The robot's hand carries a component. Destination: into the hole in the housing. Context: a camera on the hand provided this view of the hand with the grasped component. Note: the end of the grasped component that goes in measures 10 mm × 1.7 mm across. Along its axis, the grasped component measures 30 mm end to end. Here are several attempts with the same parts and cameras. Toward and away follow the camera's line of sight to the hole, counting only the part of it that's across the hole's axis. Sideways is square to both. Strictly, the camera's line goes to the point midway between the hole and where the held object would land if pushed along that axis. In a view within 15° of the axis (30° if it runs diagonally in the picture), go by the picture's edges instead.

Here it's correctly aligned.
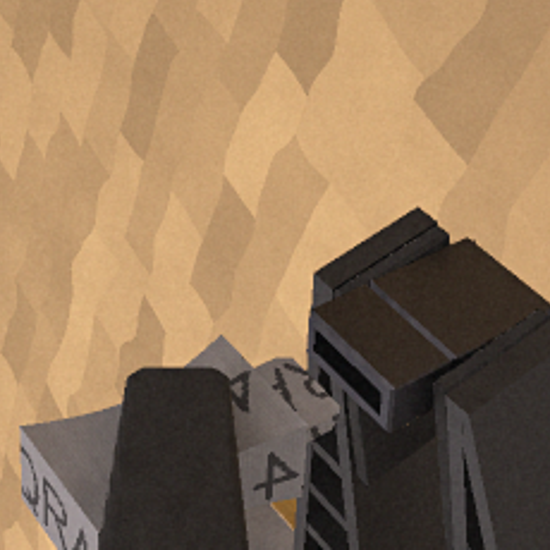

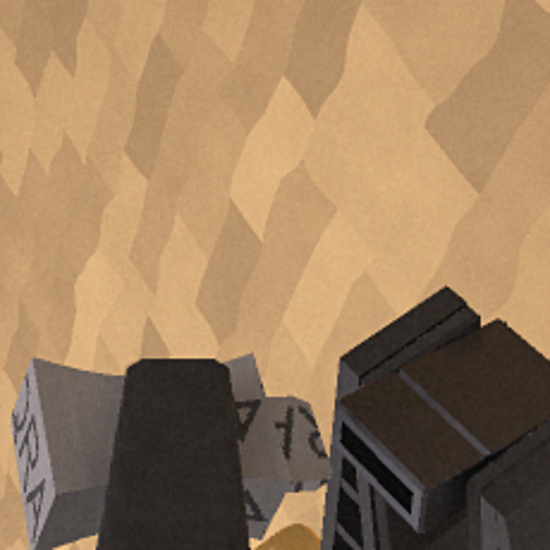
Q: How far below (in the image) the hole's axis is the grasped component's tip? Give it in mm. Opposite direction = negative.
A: -5
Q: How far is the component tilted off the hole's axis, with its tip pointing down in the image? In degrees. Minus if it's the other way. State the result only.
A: 21
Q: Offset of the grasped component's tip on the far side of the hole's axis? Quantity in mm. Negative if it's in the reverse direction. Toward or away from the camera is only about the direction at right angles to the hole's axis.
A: 3
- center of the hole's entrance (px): (375, 467)
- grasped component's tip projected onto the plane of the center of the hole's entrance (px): (342, 429)
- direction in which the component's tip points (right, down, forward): [0.91, 0.10, 0.41]
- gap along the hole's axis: 3 mm

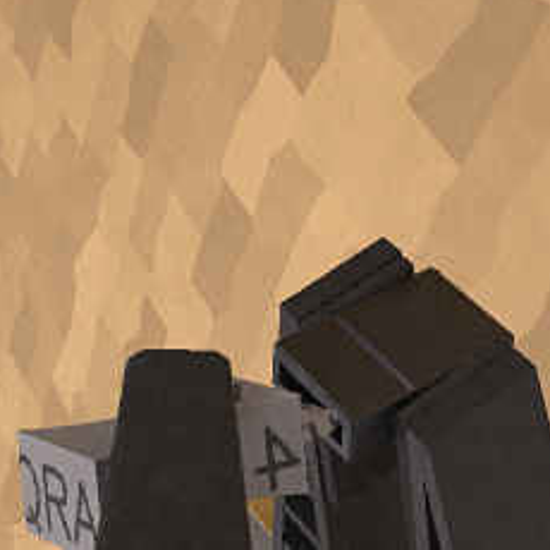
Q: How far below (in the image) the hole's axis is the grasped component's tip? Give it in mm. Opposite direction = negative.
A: 1
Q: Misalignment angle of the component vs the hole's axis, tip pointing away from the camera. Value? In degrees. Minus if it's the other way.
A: 8
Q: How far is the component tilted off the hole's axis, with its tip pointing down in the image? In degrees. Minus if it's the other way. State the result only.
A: 7
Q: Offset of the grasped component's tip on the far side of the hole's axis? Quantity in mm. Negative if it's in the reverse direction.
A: -4
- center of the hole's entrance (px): (309, 403)
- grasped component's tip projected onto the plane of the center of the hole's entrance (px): (328, 403)
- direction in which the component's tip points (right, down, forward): [0.79, -0.06, 0.62]
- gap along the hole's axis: 2 mm

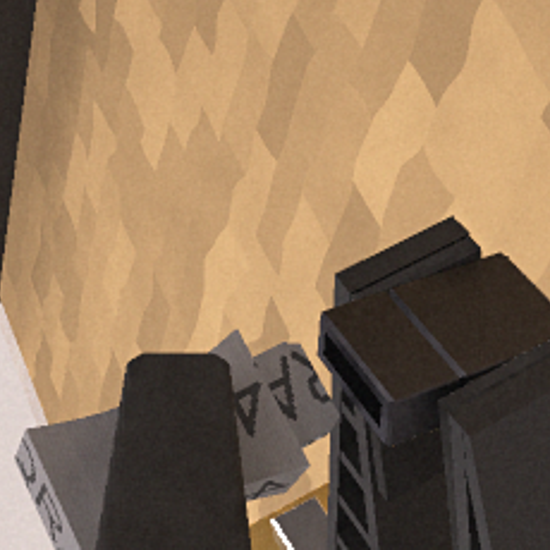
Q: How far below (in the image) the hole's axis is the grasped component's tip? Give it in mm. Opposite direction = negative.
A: -1
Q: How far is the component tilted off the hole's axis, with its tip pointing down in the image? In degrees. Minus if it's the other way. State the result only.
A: -7
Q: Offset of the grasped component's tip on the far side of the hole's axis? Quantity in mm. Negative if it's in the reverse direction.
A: 4
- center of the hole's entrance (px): (351, 378)
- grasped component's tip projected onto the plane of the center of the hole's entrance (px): (333, 376)
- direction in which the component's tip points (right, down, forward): [0.83, -0.27, 0.48]
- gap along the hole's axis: 2 mm

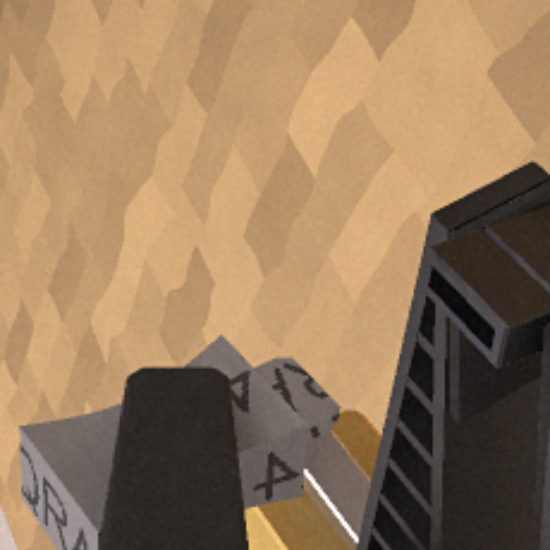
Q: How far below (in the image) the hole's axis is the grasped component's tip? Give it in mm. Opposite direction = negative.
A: 2
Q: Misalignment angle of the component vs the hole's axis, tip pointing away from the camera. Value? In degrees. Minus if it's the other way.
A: 1
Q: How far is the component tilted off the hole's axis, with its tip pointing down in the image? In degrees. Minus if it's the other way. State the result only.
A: -4
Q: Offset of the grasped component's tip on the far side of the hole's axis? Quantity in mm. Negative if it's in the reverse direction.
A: 1
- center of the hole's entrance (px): (460, 307)
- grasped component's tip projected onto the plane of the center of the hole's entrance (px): (461, 328)
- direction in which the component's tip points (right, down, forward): [0.80, -0.22, 0.55]
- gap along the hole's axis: 19 mm

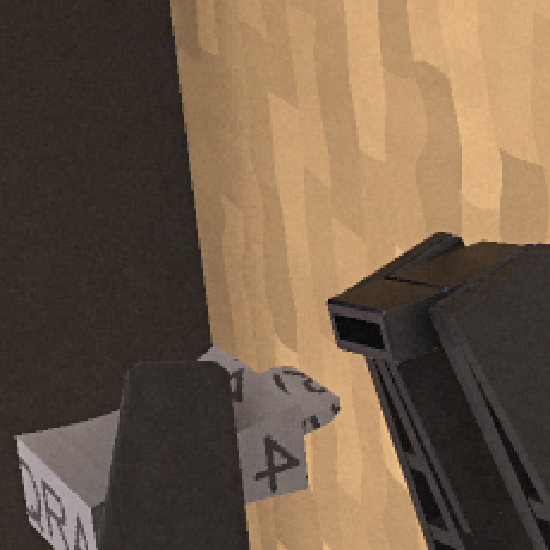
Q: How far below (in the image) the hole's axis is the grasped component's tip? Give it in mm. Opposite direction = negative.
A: 4
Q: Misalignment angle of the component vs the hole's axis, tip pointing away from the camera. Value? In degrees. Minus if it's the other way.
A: 6
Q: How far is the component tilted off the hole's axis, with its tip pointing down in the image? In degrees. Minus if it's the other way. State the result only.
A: -4
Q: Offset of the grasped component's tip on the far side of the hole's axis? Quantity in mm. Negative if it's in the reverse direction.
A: -12
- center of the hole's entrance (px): (358, 331)
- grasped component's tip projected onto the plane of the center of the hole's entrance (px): (414, 346)
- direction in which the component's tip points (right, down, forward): [0.80, -0.22, 0.55]
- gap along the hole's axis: 12 mm

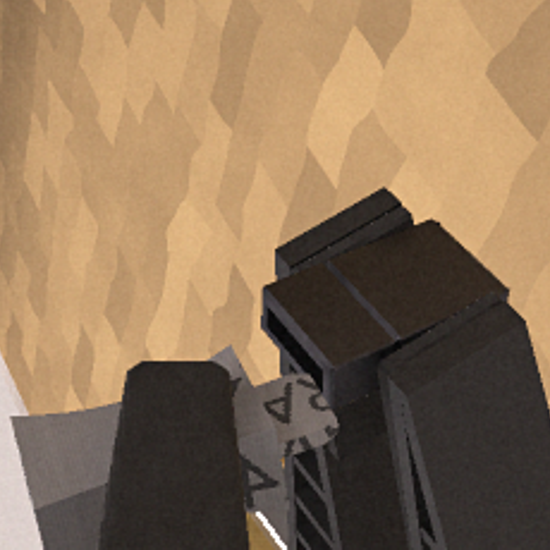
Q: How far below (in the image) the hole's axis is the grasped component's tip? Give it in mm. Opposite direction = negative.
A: 6
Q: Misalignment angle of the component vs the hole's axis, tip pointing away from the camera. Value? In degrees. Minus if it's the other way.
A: -12
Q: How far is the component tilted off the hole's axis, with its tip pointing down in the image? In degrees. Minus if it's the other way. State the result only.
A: 5
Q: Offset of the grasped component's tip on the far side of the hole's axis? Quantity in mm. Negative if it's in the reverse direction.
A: -7
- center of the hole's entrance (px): (294, 348)
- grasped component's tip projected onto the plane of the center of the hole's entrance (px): (341, 394)
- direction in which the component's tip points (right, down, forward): [0.94, -0.23, 0.27]
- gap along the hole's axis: 2 mm

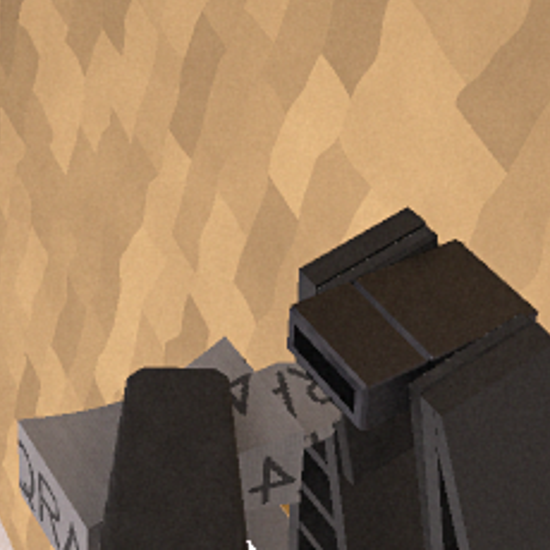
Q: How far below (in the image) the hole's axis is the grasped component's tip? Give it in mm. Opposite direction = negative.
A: 2
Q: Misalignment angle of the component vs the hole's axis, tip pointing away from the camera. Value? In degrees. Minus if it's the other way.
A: 0
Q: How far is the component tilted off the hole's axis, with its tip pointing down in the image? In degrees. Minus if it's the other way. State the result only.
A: 0
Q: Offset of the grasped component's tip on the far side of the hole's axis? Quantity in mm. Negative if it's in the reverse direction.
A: -1
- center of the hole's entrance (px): (323, 368)
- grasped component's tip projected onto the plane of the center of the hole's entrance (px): (334, 384)
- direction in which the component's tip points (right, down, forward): [0.83, -0.20, 0.52]
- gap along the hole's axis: 2 mm
